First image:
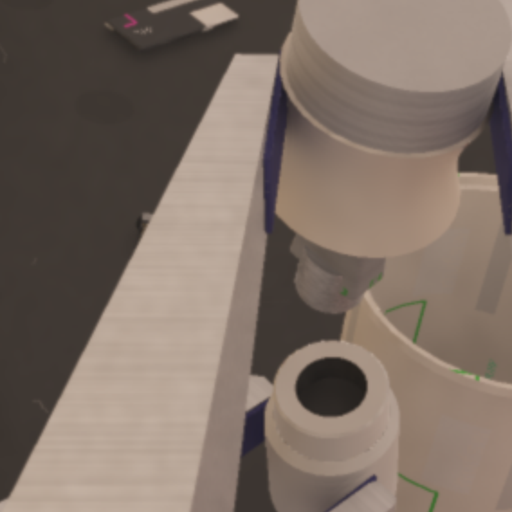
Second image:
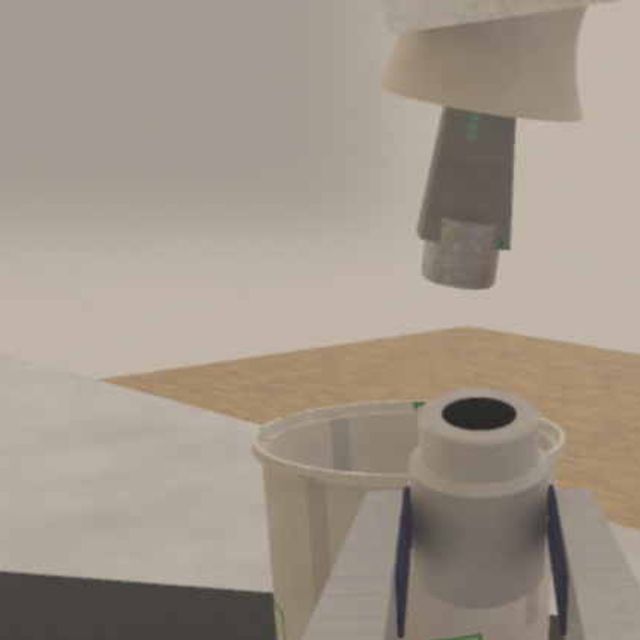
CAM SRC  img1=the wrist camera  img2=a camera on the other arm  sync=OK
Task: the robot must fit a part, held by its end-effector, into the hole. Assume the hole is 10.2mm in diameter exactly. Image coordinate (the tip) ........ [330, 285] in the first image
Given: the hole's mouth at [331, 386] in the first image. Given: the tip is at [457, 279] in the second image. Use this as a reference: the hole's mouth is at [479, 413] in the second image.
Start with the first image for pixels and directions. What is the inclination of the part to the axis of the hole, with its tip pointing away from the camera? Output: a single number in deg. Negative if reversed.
+1

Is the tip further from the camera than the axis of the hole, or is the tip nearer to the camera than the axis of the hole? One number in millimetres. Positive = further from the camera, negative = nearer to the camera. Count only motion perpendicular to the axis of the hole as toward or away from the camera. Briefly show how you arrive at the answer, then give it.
The first image: tip at [330, 285], hole at [331, 386]
The second image: tip at [457, 279], hole at [479, 413]
Let g be the gap along the axis, d the offset away from the first image's camera, and s the offset to the right in the first image
s ≈ 0.1 mm
In the first image it looks 13.1 mm out along the axis: 0.57 g + 0.82 d = 13.1
In the second image it looks 17.0 mm out along the axis: 0.89 g + 0.29 d + 0.34 s = 17.0
Solving: g = 17.9 mm, d = 3.5 mm
Final answer: +3.5

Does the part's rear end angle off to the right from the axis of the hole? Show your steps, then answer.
Tip at [330, 285]
30 mm back along its center line: [373, 130]
If it were straight, that would be at [326, 125]
The difference has a component of 47.1 px to the right
At about 8.52 px/mm, that's 47.1 / 8.52 = 5.5 mm
Its rear end leans asin(5.5 / 30) = 11° that way, so its tip points to the left
Final answer: Yes
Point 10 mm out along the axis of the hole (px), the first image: [330, 343]
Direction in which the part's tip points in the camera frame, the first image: [-0.24, 0.68, 0.69]
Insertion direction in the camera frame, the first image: [-0.05, 0.70, 0.71]
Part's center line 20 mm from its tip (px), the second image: [478, 117]
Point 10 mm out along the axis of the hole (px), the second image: [479, 344]
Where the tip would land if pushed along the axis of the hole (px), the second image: [459, 405]
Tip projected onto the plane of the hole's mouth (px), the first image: [331, 364]

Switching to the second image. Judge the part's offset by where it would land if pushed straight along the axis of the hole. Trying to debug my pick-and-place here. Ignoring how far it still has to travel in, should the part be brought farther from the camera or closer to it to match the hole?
Closer

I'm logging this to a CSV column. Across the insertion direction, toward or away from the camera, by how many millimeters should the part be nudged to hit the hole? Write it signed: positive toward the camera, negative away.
2.5

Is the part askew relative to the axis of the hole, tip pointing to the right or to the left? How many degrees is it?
8° left

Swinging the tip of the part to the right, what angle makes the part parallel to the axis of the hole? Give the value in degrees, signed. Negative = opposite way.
+8

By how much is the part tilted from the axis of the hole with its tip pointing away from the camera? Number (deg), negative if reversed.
-7
